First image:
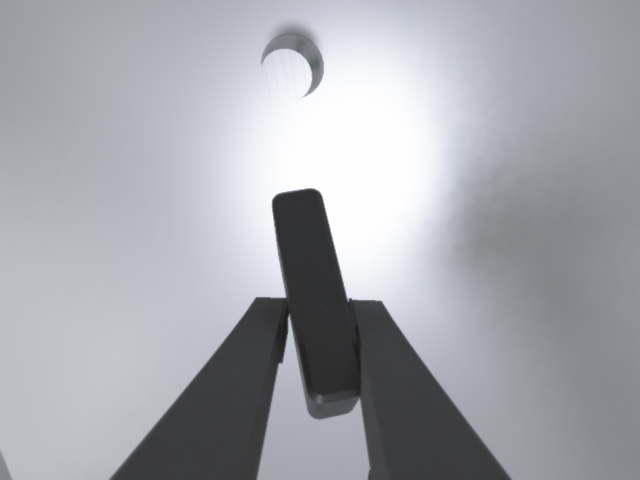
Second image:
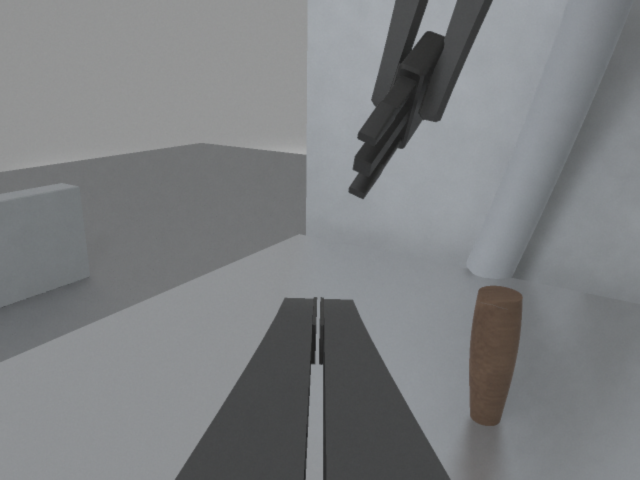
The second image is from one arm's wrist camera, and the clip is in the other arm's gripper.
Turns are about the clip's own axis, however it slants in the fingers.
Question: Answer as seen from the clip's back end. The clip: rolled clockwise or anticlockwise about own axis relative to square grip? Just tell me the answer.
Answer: anticlockwise
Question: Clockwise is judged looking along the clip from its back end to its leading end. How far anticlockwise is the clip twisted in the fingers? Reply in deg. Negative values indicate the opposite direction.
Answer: 13
